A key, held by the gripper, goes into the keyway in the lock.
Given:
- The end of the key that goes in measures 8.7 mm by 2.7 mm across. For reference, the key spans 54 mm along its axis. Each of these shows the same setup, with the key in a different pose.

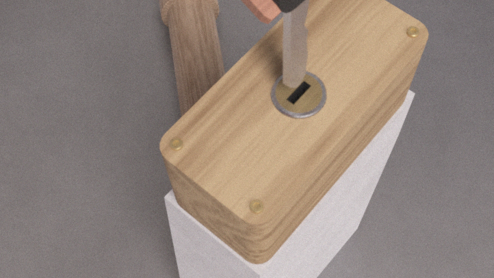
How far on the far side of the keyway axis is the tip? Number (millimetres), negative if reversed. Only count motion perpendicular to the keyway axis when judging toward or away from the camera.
1.0

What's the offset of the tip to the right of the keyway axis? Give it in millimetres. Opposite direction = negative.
-1.4
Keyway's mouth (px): x=298, y=92

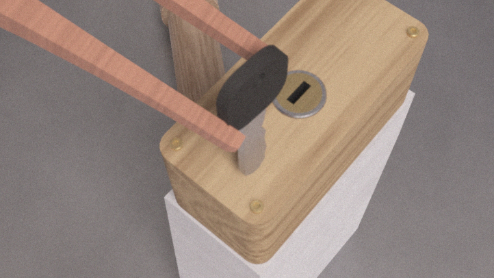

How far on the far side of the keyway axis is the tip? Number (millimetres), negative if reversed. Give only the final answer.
-26.6

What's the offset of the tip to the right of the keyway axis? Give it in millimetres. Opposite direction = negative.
-13.2
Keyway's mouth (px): x=298, y=92
